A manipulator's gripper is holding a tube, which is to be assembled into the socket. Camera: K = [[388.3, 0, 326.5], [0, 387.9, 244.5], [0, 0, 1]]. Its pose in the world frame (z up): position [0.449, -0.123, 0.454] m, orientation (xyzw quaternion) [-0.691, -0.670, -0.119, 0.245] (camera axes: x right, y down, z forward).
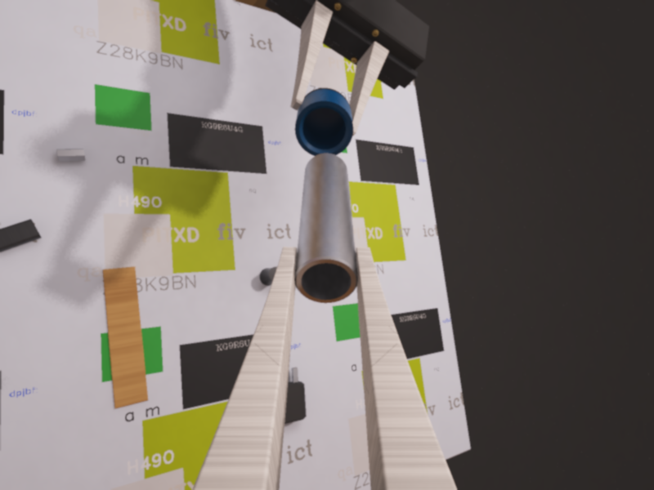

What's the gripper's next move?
It's lined up and straight, so guide it straight in.
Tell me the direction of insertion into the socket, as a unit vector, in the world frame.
[-0.73, 0.38, -0.56]
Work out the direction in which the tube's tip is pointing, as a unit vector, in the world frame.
[-0.73, 0.38, -0.57]
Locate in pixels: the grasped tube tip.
(326, 173)
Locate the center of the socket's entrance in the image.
(324, 130)
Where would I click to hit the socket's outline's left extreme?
(302, 130)
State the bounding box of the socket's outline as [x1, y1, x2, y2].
[302, 109, 345, 150]
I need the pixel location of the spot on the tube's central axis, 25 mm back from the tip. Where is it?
(326, 198)
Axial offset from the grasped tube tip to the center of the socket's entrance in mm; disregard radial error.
60.3 mm
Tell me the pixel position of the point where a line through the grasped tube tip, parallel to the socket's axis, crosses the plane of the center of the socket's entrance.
(326, 128)
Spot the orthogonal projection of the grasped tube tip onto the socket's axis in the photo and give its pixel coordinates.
(323, 175)
